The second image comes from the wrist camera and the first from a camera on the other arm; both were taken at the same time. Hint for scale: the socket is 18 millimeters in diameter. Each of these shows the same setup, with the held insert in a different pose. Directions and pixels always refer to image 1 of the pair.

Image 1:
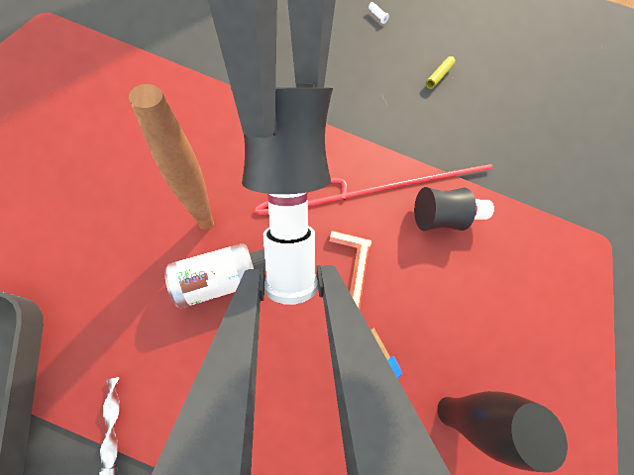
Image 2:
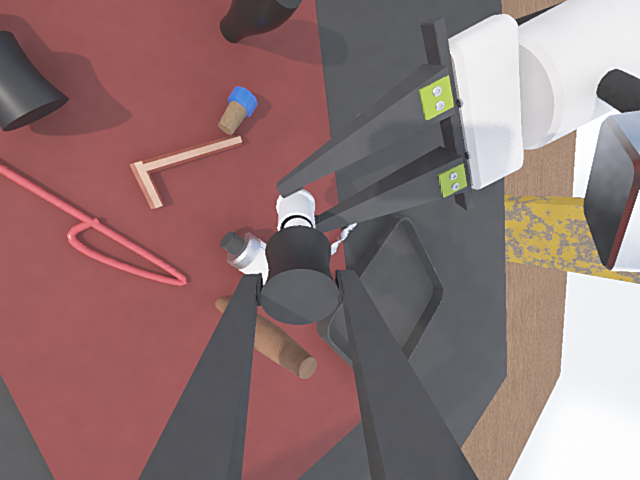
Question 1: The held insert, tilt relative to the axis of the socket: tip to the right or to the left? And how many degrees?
right, 0.2 degrees
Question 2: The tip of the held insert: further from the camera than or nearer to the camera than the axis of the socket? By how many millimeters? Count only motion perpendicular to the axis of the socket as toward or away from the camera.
nearer, 0.7 mm
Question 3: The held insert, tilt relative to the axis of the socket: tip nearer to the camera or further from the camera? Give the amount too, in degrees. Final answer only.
nearer, 0.1 degrees
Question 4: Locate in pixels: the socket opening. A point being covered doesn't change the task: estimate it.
(289, 233)
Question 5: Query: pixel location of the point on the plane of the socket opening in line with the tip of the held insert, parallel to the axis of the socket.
(289, 233)
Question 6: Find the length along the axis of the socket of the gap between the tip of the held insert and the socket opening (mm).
1.0 mm

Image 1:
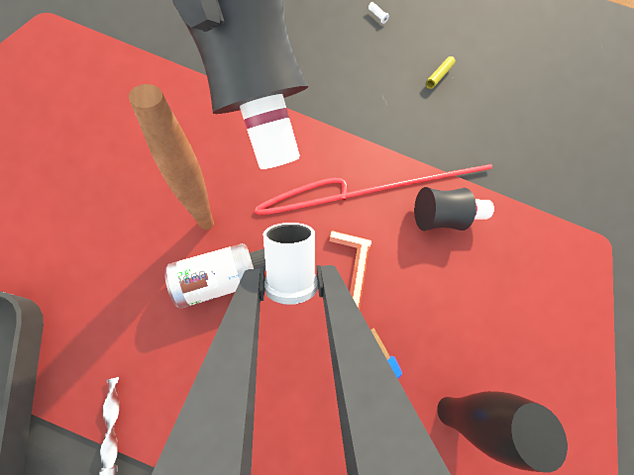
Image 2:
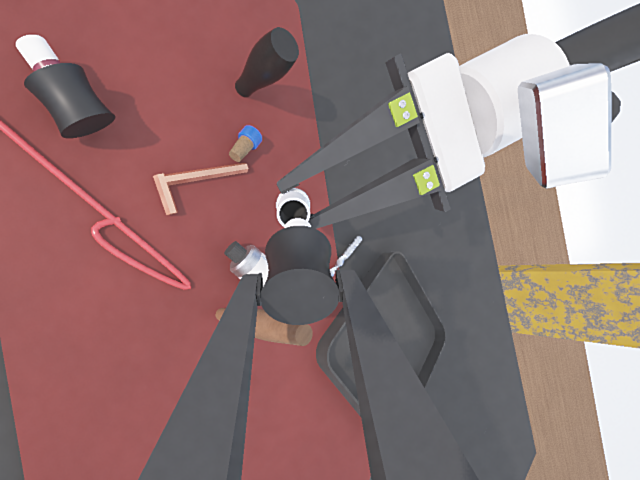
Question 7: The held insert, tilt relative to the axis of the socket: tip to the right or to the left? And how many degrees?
right, 14.3 degrees
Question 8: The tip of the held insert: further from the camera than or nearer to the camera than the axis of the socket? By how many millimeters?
nearer, 1.5 mm
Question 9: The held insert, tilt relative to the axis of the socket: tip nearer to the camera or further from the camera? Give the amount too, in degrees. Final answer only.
nearer, 7.2 degrees
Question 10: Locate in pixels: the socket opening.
(289, 233)
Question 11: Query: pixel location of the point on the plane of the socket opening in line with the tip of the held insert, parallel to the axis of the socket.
(283, 234)
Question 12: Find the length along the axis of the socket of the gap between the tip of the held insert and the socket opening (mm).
30.3 mm

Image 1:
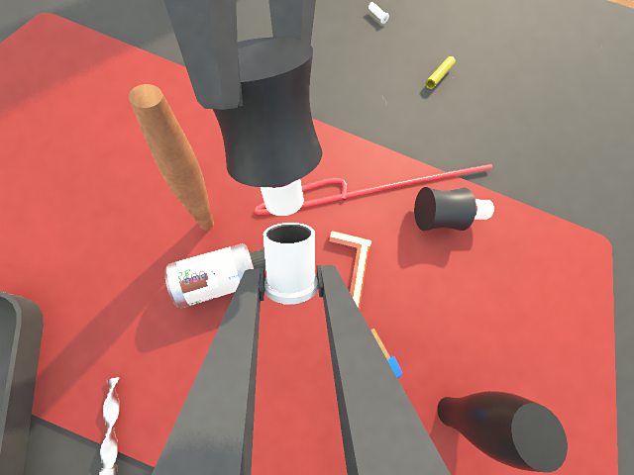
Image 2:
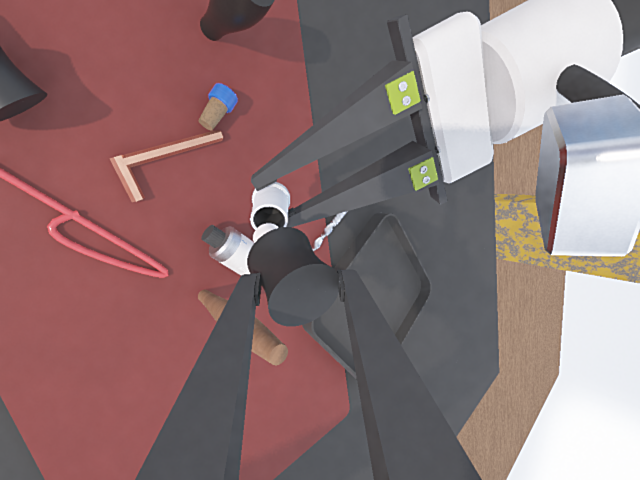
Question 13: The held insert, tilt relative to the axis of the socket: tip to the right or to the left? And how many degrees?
right, 7.5 degrees
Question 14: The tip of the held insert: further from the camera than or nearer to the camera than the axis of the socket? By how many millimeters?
further, 1.7 mm
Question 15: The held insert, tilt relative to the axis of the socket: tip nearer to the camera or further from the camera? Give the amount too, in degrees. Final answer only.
further, 20.7 degrees
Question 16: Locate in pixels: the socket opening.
(289, 233)
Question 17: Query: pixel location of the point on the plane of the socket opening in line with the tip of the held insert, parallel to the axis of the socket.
(286, 231)
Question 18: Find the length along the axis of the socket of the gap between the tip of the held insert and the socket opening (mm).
13.0 mm

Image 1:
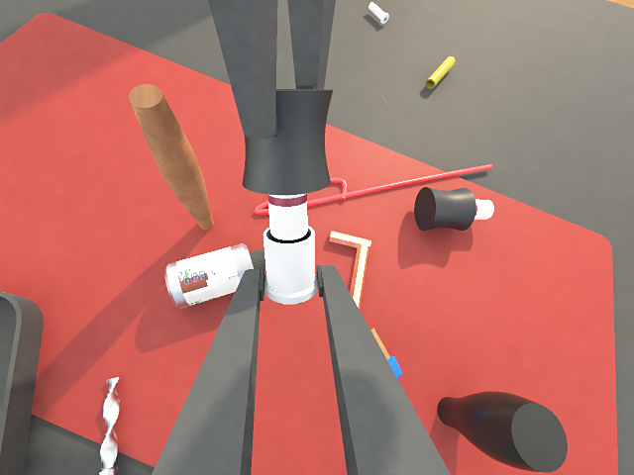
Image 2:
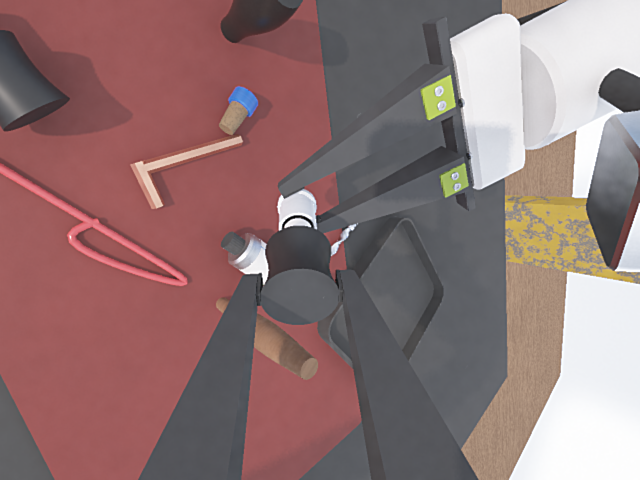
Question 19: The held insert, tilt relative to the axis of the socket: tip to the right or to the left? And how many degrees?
0.0 degrees
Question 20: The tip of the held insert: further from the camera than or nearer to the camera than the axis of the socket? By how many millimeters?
further, 0.1 mm
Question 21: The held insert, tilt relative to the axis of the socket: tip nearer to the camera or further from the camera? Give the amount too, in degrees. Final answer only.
0.0 degrees
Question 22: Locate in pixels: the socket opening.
(289, 233)
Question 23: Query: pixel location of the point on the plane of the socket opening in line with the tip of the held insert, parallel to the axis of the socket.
(289, 233)
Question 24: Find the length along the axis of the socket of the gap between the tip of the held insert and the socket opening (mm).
0.4 mm

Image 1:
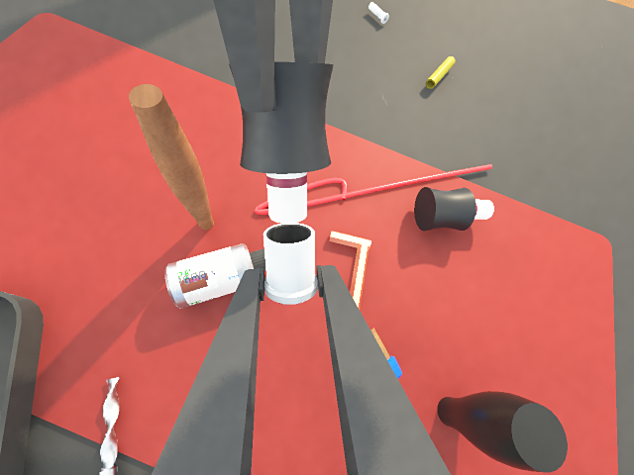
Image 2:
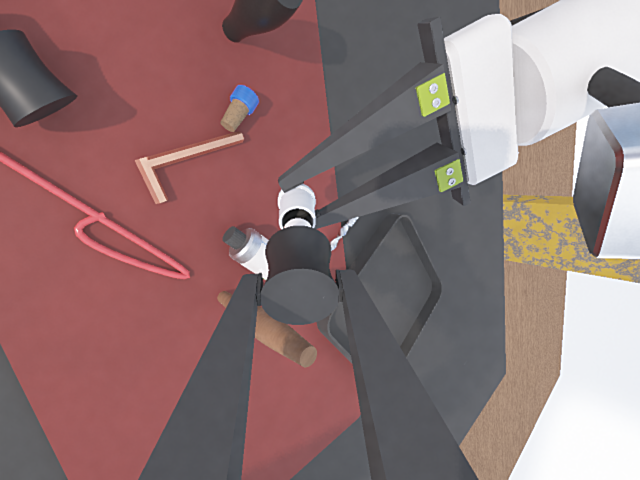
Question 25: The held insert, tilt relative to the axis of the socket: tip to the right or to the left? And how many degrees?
0.0 degrees
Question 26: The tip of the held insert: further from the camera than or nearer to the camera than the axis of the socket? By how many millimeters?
0.0 mm
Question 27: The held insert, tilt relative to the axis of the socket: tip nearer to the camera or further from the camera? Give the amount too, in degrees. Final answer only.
0.0 degrees
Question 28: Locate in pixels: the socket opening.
(289, 233)
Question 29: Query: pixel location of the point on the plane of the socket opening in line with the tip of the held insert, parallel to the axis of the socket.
(289, 233)
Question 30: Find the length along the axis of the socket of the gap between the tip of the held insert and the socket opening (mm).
7.9 mm

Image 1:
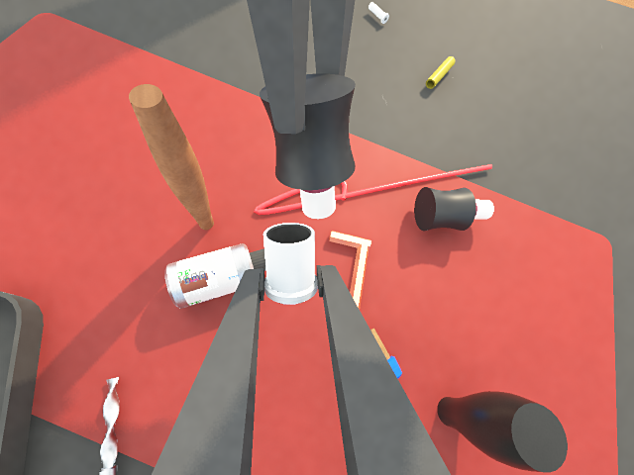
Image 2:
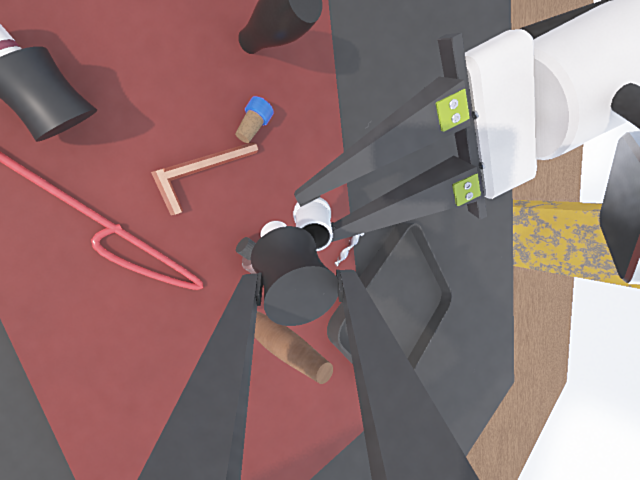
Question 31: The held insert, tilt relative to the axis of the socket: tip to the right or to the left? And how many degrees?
right, 5.6 degrees
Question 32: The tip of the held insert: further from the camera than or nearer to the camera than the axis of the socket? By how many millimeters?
further, 19.3 mm
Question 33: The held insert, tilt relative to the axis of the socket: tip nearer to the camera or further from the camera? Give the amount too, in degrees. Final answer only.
further, 15.4 degrees
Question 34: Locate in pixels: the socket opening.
(289, 233)
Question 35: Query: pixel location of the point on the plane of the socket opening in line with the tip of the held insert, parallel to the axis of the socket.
(319, 215)
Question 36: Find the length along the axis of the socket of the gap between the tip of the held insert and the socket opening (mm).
3.2 mm
